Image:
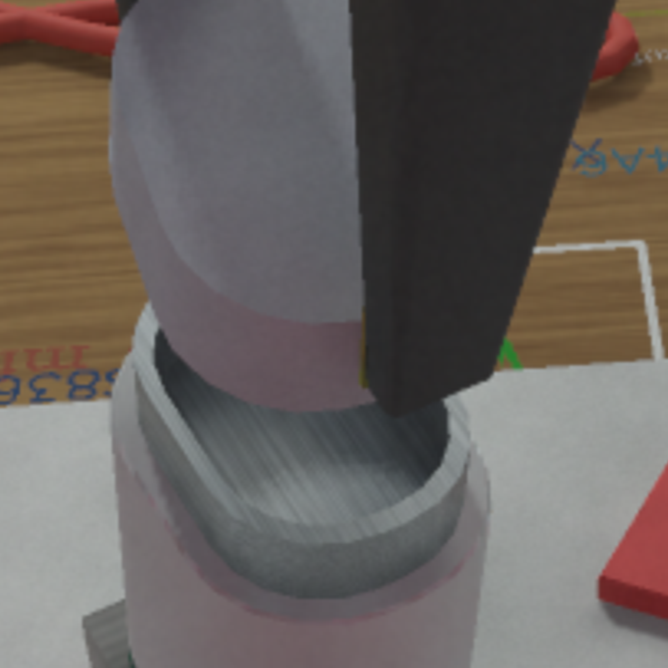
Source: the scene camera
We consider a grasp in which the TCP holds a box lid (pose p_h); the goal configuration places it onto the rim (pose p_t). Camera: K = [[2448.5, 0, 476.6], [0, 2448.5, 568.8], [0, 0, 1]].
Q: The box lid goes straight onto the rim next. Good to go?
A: No. Tilt the box lid's tail end 4° left and 6° to the far side, pivoting on its leading end. Roll it 11° counterclockwise, as seen from its tail end. Shift the box lid 1.6 mm right and 6.4 mm to the near side. Then guide it straight on.
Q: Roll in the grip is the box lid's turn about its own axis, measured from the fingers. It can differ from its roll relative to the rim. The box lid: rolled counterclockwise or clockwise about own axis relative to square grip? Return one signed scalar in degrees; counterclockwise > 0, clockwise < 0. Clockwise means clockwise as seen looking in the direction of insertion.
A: -11
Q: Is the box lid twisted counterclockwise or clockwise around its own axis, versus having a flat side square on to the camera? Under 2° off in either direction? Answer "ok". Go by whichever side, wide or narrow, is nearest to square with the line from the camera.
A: counterclockwise
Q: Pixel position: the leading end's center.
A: (291, 224)
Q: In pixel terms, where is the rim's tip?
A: (300, 387)
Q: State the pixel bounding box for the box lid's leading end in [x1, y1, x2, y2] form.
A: [108, 51, 473, 413]
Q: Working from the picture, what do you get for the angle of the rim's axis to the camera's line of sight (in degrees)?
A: 38
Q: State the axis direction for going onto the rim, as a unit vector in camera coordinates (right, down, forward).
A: [-0.07, 0.56, 0.83]
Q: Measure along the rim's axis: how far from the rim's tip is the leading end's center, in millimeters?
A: 25.7 mm
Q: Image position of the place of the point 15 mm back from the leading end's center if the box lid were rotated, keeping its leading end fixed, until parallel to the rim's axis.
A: (292, 142)
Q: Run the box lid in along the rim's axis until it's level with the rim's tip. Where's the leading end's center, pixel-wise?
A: (289, 350)
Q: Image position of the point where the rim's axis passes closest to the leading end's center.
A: (303, 262)
